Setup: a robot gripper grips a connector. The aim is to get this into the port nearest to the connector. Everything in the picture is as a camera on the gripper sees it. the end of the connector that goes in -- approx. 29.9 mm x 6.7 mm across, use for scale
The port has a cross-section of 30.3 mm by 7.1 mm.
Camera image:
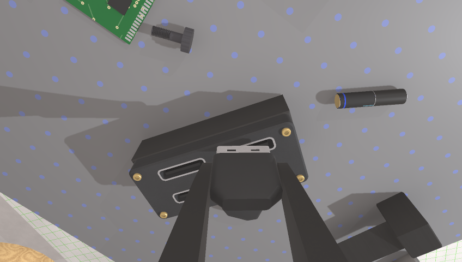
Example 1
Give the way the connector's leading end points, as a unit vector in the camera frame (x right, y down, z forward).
[-0.01, -0.55, 0.84]
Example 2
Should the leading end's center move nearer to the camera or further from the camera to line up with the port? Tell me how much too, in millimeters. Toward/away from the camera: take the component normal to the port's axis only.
4.7 mm further
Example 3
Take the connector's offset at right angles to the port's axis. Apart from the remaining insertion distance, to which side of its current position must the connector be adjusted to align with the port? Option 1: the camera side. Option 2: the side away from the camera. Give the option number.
2
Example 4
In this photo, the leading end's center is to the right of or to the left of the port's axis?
left
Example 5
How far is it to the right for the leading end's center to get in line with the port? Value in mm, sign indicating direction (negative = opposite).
+3.6
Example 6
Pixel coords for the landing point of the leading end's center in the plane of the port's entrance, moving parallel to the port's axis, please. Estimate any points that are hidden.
[242, 143]
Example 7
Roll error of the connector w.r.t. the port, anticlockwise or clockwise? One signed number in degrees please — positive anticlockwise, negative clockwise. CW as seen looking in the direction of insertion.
-20
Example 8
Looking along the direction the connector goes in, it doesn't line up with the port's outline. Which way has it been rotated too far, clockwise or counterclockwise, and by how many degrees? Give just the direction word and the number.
clockwise 20
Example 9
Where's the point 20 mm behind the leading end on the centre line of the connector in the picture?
[244, 174]
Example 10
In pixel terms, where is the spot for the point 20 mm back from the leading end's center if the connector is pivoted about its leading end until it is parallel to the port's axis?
[244, 172]
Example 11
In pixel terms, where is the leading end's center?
[242, 150]
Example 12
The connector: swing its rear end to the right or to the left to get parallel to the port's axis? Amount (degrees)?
0°
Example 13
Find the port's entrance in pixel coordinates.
[249, 149]
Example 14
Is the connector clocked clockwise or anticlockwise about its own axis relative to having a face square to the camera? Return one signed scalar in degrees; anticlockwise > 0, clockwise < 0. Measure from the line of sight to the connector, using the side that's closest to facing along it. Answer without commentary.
-5
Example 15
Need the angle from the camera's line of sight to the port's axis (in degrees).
35
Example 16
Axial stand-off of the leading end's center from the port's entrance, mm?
6.6 mm
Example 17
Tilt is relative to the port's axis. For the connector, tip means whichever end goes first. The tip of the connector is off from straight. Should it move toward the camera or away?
away
